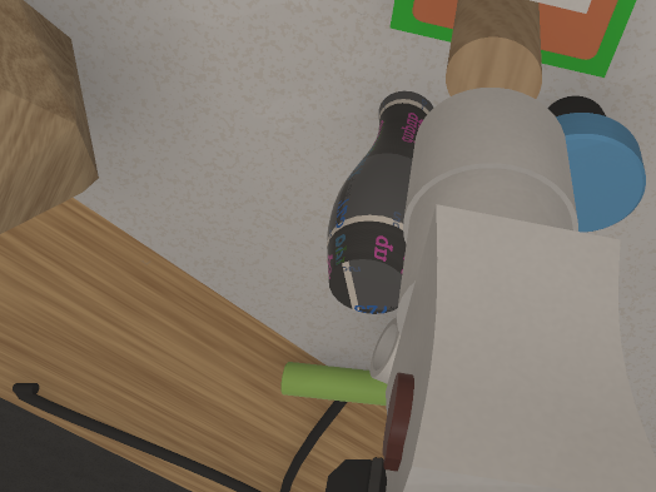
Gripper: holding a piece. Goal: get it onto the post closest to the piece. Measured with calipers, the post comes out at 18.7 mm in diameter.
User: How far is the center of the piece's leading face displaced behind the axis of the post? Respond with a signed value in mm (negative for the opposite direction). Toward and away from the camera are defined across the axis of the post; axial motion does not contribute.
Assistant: -1
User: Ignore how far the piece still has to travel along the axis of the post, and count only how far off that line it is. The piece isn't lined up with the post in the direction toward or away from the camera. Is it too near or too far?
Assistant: Too near
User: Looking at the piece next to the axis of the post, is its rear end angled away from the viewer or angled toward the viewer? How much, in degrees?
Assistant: 1.2 degrees toward
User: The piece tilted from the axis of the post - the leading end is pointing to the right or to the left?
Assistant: left
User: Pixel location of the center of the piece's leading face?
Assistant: (490, 151)
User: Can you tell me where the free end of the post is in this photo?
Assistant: (493, 80)
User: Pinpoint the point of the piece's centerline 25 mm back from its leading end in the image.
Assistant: (490, 259)
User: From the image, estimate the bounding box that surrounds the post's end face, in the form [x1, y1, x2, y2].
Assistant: [445, 37, 541, 119]
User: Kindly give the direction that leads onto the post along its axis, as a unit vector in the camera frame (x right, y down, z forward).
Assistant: [0.08, -0.62, 0.78]
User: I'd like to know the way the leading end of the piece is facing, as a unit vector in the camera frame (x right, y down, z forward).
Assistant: [0.04, -0.60, 0.80]
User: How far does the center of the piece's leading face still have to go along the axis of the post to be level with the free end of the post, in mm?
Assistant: 24 mm
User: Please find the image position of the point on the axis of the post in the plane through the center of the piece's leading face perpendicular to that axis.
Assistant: (489, 157)
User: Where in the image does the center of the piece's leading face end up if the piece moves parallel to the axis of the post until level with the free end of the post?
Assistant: (494, 74)
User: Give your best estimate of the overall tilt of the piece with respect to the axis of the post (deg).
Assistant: 2.3
